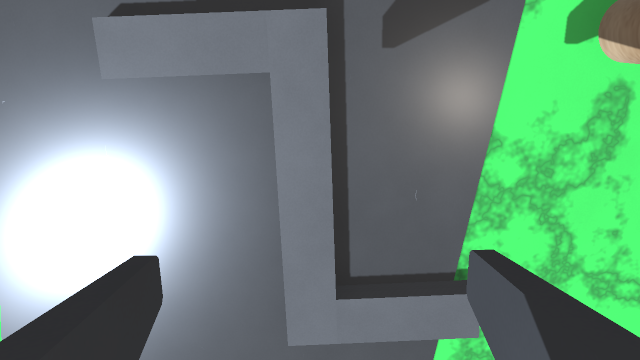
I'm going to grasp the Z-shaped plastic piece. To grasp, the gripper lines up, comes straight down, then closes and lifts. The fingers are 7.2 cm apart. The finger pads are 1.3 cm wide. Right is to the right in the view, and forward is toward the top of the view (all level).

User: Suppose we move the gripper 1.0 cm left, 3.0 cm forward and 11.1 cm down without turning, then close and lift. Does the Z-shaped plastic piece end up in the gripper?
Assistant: No

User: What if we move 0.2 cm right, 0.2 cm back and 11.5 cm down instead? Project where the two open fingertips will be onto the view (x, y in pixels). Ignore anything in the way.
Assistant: [240, 163] and [396, 161]

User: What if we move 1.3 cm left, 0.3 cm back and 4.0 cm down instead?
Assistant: [156, 226] and [386, 222]
